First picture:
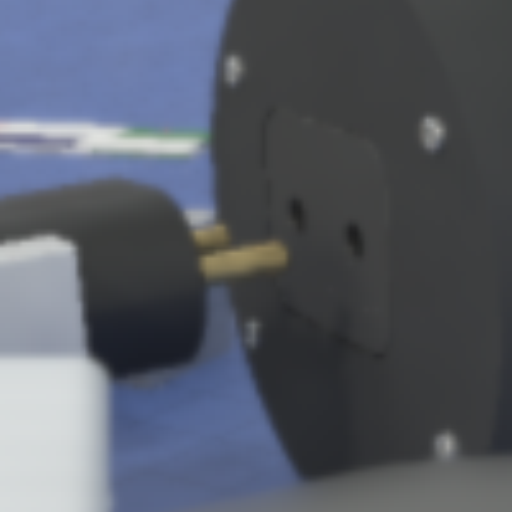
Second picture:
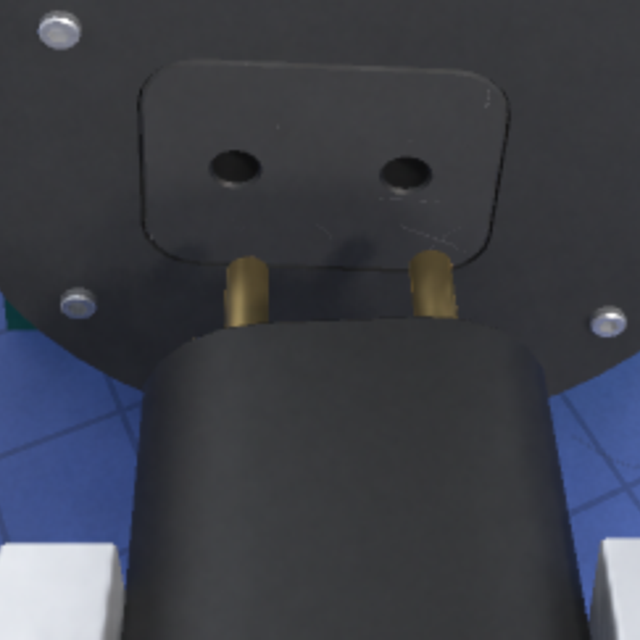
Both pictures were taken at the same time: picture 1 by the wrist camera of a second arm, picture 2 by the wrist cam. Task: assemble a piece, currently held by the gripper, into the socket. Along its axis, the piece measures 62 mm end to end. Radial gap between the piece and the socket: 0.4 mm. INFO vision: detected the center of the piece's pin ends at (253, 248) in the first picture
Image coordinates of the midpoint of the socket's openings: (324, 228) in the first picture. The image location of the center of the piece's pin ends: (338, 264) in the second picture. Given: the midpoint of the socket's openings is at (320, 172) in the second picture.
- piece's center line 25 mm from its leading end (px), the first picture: (91, 279)
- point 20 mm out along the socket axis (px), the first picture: (198, 251)
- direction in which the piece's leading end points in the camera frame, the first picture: [0.92, -0.18, 0.35]
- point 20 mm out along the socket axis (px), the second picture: (318, 322)
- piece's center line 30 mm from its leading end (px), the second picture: (350, 539)
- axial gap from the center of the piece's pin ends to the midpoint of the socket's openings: 12.3 mm
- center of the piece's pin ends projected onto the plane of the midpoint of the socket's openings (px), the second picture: (338, 175)
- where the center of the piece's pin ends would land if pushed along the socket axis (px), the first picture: (331, 234)

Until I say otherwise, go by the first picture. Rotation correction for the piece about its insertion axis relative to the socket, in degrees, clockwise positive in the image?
+3.9

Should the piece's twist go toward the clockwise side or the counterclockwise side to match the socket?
clockwise

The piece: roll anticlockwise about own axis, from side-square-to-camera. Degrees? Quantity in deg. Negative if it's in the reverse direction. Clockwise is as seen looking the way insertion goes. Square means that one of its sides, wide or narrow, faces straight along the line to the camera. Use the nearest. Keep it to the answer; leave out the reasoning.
-12.3

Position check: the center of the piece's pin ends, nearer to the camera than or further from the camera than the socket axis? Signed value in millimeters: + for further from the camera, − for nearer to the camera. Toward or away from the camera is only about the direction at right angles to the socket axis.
-1.9

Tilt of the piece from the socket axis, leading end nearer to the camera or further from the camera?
further

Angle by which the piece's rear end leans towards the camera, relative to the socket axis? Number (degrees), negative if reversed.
1.9
